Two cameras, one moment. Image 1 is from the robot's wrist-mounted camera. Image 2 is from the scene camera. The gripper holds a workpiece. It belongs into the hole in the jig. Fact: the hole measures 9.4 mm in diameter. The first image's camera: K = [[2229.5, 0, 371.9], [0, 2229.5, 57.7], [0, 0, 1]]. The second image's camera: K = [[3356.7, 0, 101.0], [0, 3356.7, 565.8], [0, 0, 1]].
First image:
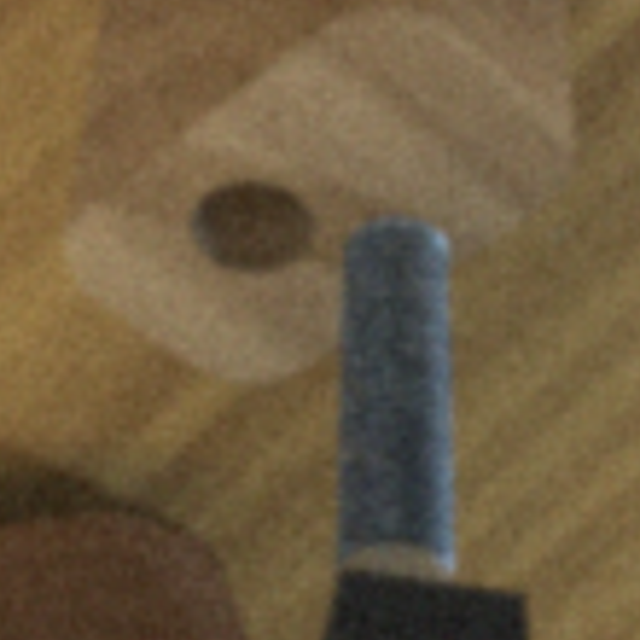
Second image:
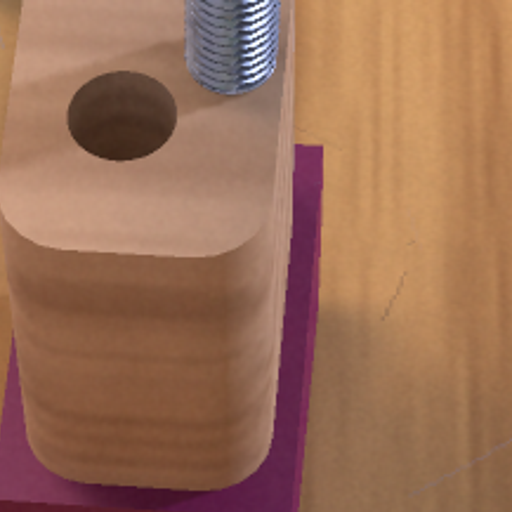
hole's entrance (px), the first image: [252, 228]
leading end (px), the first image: [395, 250]
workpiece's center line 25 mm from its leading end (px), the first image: [395, 526]
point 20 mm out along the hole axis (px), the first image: [239, 433]
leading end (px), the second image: [231, 59]
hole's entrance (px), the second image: [122, 115]
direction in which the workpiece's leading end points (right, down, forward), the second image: [0.02, 0.44, 0.90]
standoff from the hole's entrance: 0.3 mm
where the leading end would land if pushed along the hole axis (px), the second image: [231, 61]
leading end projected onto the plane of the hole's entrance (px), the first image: [395, 246]
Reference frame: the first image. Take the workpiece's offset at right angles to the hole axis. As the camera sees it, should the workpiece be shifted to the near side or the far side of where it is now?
the near side
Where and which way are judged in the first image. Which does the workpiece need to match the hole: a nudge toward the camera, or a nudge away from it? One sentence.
It needs a nudge toward the camera.
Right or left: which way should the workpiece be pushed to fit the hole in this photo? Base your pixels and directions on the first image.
It should be pushed to the left.
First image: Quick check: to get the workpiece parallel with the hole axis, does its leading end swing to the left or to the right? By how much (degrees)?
0°
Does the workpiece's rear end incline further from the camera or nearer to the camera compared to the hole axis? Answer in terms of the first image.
further
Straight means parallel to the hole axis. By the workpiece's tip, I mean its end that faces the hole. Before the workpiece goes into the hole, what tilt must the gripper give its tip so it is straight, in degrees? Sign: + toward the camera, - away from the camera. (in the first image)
-3°
